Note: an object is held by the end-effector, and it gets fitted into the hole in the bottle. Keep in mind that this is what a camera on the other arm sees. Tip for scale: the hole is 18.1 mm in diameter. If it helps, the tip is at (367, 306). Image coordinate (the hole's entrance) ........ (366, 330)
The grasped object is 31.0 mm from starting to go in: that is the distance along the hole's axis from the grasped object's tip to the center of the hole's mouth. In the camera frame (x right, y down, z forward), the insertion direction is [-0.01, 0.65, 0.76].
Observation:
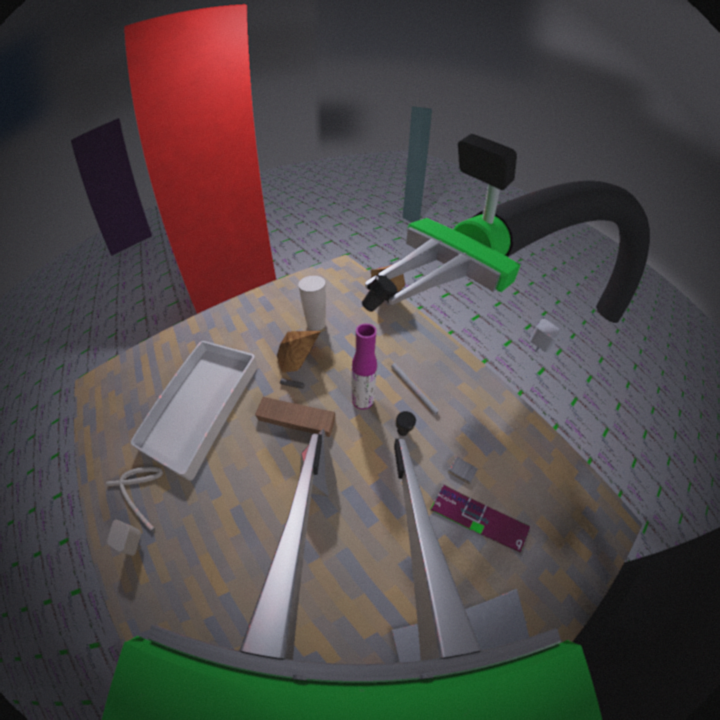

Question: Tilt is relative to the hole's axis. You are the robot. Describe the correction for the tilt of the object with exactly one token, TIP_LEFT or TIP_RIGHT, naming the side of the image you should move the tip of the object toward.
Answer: TIP_RIGHT
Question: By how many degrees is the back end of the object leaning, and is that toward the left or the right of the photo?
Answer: 33°, toward the right.
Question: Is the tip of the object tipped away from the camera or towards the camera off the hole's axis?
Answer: towards
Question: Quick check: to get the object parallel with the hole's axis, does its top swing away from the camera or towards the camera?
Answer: towards
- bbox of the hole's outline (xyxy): [357, 324, 375, 336]
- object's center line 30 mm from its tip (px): (387, 283)
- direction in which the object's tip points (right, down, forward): [-0.56, 0.59, 0.58]
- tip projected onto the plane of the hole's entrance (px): (366, 330)
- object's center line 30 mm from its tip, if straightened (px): (368, 280)
